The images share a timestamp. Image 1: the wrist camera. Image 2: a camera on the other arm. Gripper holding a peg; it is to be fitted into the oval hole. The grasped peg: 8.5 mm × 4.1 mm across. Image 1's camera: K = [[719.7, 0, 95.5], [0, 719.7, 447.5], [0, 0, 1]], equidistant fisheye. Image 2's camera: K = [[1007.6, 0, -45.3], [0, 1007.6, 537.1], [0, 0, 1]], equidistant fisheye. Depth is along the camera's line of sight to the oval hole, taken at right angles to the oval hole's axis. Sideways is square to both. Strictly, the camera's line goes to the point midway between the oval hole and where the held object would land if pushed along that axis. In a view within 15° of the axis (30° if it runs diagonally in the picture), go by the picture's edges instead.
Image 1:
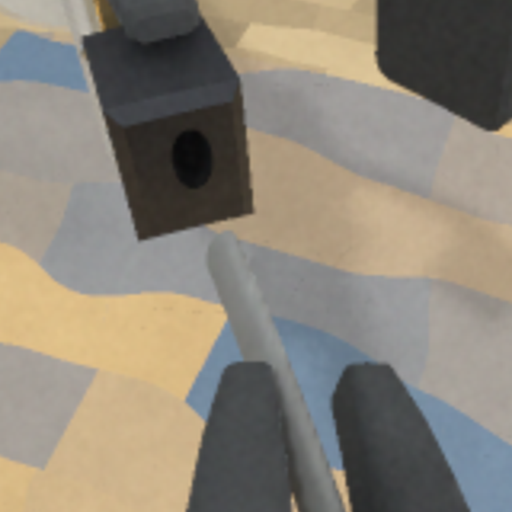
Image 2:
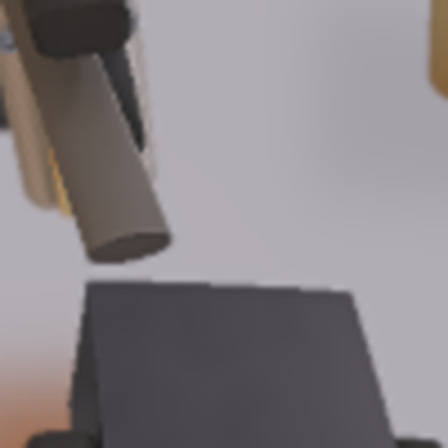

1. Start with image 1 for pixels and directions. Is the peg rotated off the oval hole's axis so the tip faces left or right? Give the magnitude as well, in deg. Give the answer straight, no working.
Left, 2°
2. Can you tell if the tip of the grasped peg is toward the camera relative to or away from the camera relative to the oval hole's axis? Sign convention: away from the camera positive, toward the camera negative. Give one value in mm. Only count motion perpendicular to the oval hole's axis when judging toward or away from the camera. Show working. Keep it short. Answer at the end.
Image 1: tip at (221, 251), oval hole at (192, 159)
Image 2: tip at (130, 248), oval hole at (225, 329)
Let g be the gap along the axis, d the offset away from image 1's camera, and s the offset to the right in image 1
s ≈ -0.8 mm
In image 1 it looks 11.9 mm out along the axis: 0.64 g + 0.77 d + 0.01 s = 11.9
In image 2 it looks -7.1 mm across the axis (right is positive): -0.87 d + 0.49 s = -7.1
Solving: g = 9.3 mm, d = 7.7 mm
Answer: 7.7
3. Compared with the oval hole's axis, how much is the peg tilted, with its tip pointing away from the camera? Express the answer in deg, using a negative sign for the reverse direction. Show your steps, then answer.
If it were straight, the peg would be seen about 47° from end-on
It's seen about 57° from end-on
Its rear end leans 57 - 47 = 10° away from the camera, so its tip points toward the camera
Answer: -10
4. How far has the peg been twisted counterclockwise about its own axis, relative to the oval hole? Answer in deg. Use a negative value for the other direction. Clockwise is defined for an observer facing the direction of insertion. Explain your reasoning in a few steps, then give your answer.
Across its tip, its midline runs from (206, 254) to (236, 249)
Matched to the oval hole, that would run from (206, 256) to (236, 247)
So it's rolled about 11° clockwise
Answer: -11
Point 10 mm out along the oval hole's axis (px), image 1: (212, 210)
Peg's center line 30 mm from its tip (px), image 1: (307, 472)
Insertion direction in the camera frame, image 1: [-0.15, -0.85, 0.51]
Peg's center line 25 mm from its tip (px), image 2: (69, 83)
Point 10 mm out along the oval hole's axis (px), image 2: (208, 250)
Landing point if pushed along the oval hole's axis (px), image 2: (141, 323)
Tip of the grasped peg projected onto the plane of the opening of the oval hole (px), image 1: (203, 203)
